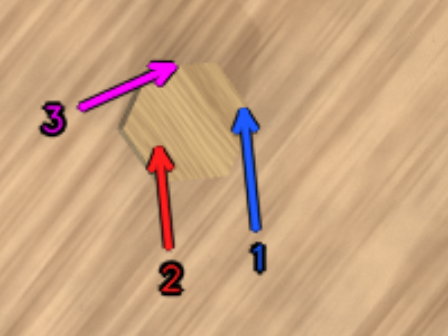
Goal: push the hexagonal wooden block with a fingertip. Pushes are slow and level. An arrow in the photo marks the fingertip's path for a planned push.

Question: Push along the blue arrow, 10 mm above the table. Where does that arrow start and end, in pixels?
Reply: From [255, 228] to [243, 111]

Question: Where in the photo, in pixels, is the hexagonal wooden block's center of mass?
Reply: [183, 122]

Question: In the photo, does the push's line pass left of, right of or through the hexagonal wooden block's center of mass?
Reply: Right of it

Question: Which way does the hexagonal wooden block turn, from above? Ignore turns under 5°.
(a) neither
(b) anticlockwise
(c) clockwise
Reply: b
